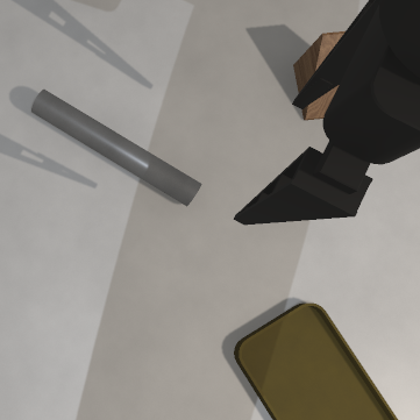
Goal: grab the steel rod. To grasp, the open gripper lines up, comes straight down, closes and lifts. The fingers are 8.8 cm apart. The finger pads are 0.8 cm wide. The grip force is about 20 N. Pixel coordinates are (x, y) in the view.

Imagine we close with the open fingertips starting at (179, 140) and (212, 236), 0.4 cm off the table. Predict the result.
It slips out as the fingers close.
